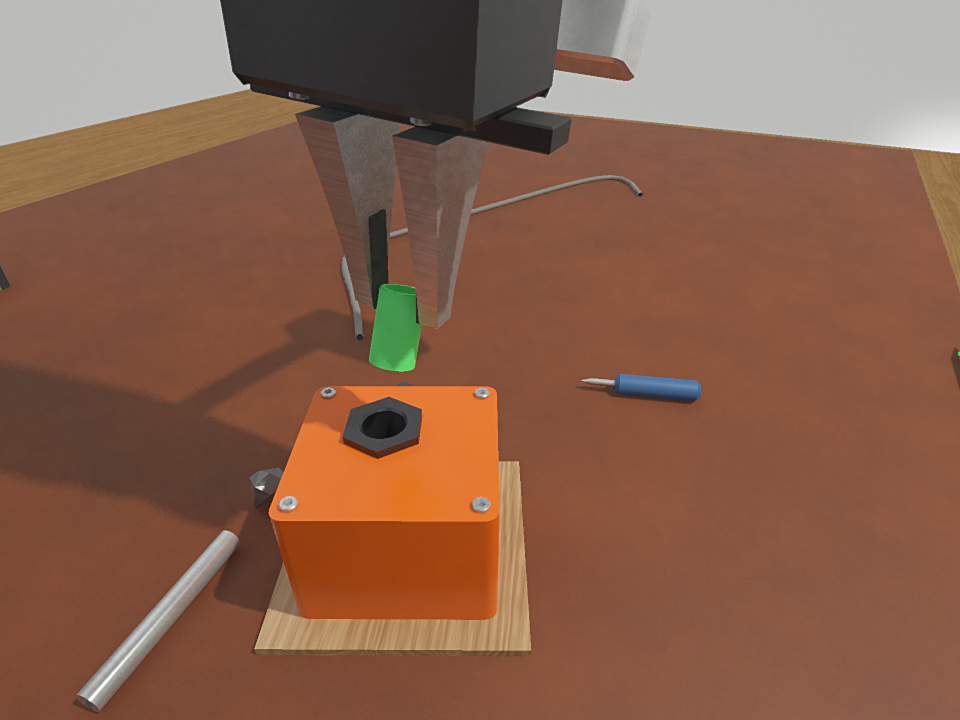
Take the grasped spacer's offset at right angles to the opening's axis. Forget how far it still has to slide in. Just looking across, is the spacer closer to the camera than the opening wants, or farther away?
closer
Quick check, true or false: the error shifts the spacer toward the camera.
True
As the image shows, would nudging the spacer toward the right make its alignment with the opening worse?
Yes
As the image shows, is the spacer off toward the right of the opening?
Yes
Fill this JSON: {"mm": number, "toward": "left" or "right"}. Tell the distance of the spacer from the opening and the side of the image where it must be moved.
{"mm": 5, "toward": "left"}
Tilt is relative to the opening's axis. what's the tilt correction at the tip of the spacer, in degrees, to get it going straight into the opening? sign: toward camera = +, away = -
-15°
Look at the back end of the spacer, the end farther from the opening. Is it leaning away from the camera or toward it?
Away
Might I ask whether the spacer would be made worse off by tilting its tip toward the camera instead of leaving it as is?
Yes
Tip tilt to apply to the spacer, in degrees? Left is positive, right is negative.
-15°
